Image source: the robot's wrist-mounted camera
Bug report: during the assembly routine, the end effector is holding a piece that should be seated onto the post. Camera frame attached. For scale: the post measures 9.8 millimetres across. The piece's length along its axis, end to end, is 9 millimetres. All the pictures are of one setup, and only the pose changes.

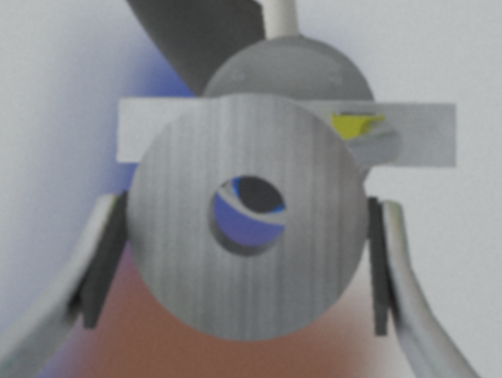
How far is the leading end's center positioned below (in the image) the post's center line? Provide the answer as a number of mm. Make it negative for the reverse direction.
-0.5

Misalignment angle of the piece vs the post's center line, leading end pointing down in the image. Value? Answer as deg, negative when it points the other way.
0.0
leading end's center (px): (251, 206)

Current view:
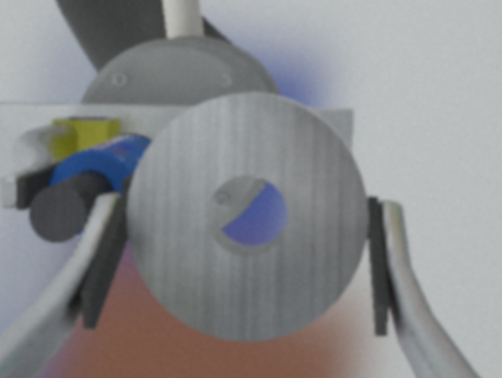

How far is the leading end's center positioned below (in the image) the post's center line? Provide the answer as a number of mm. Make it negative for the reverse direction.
-1.3

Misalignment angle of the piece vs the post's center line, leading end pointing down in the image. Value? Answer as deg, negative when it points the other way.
0.0
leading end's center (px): (251, 206)

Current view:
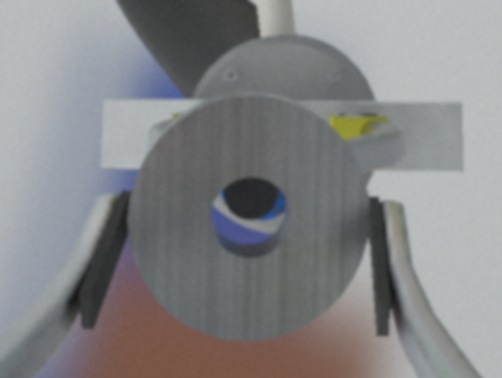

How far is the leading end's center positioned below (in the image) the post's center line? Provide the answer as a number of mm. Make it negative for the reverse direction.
1.5

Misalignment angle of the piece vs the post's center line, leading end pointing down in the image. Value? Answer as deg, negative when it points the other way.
-3.2
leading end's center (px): (248, 206)

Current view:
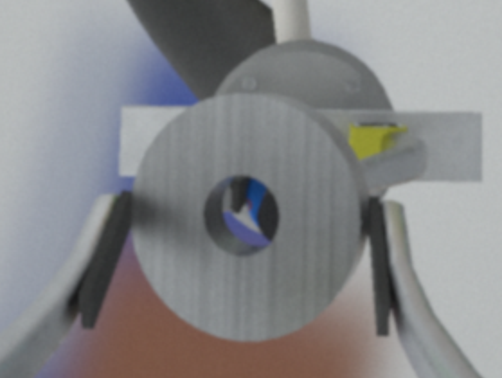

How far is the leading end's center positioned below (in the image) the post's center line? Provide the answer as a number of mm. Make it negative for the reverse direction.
-2.7

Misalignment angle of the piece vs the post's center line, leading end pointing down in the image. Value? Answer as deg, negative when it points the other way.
0.2
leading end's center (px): (258, 207)

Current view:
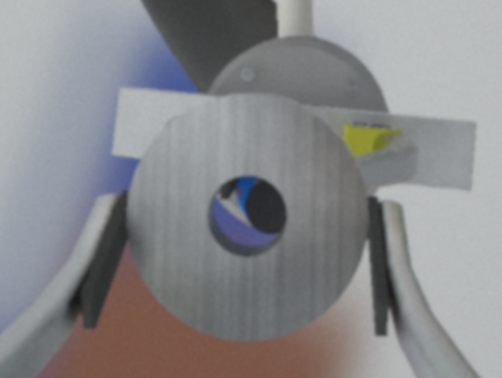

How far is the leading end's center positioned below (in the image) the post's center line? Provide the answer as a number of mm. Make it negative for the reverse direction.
-1.0

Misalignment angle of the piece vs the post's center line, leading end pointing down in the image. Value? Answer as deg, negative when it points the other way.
0.0
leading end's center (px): (251, 206)

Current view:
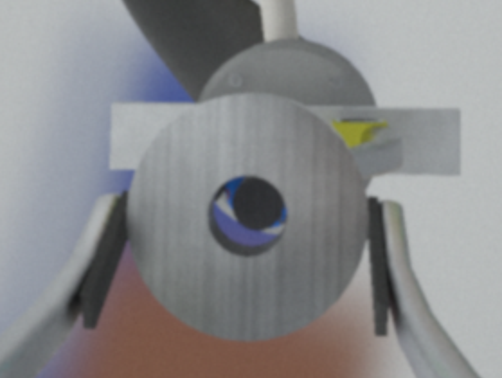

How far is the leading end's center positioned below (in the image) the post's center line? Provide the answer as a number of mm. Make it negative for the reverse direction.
-1.9

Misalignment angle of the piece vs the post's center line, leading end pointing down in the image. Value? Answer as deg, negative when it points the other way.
0.0
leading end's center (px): (251, 206)

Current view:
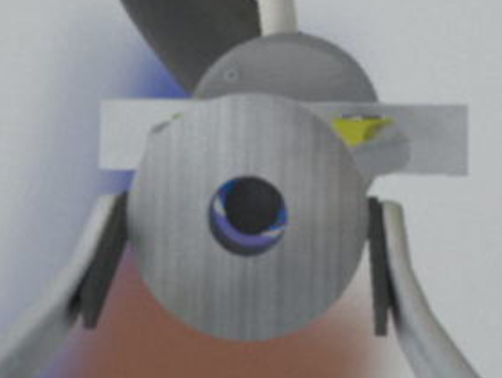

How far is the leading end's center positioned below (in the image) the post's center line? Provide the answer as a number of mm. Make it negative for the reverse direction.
0.0

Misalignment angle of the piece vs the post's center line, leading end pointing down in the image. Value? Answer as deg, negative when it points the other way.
0.0
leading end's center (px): (251, 206)

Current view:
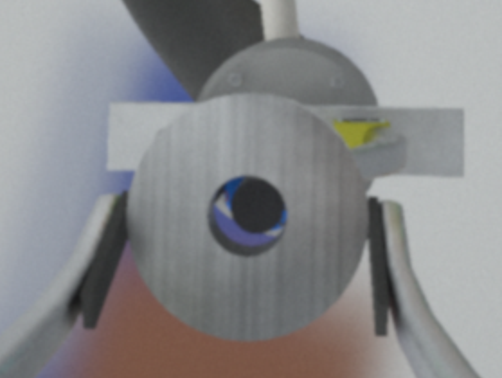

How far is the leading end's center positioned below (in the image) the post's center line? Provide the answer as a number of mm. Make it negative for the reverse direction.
-1.5

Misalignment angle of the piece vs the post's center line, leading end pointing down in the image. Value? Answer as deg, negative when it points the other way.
0.0
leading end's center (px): (251, 206)
